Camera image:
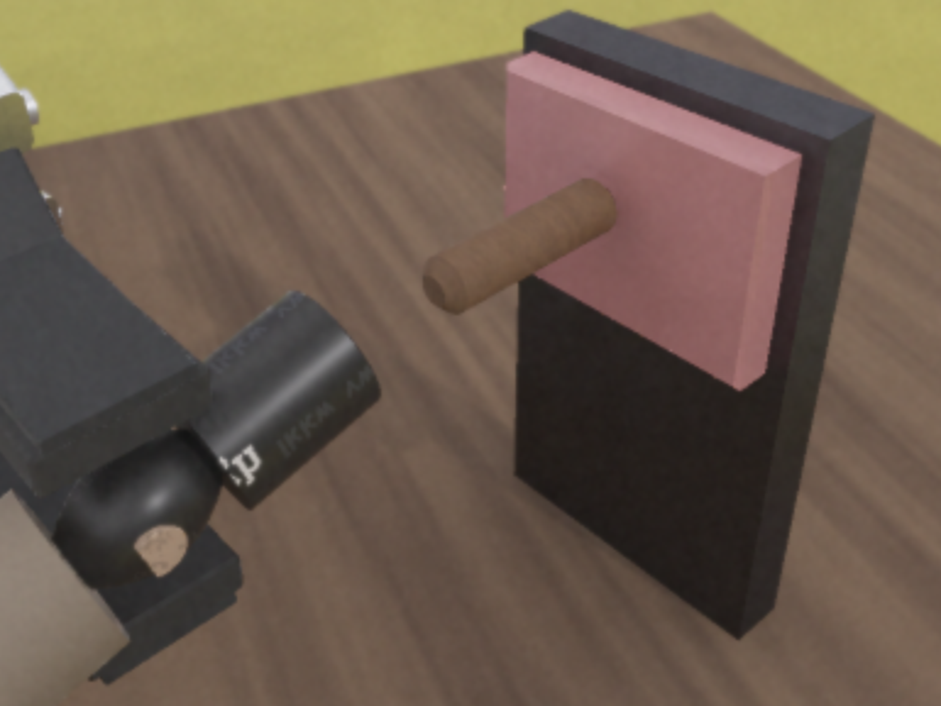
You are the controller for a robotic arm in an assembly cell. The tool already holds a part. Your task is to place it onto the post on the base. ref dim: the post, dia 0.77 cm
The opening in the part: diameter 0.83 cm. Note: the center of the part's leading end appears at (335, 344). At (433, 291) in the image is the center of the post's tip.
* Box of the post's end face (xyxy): [422, 276, 445, 306]
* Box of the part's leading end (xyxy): [289, 288, 382, 399]
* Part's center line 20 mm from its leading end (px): (200, 456)
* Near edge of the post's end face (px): (441, 287)
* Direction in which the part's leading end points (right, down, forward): [0.75, -0.59, 0.30]

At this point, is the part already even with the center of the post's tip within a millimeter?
No
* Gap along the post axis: 13.0 mm
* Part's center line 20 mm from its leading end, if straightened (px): (188, 423)
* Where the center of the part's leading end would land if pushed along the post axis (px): (418, 299)

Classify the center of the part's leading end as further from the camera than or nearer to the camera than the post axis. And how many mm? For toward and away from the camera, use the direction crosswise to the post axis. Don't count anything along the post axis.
3.9 mm further

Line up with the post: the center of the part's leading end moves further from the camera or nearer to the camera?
Nearer

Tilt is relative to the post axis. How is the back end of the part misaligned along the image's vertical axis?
Tilted down

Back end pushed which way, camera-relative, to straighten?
Toward the camera.
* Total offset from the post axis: 3.9 mm
